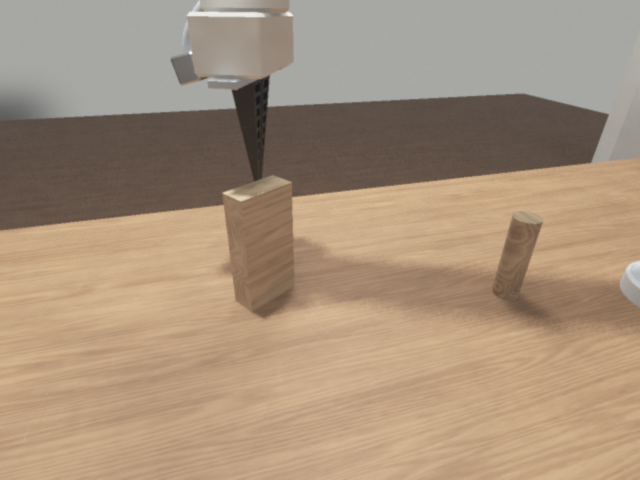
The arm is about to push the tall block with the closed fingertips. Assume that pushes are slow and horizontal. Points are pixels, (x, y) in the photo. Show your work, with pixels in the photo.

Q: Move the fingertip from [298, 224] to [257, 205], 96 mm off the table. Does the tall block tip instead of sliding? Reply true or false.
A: Center of mass: [262, 244]
The push is 96 mm up, and the edge of the base is 13 mm past the center of mass.
Tipping takes table friction over about 0.1, and most tables have more.
Answer: true
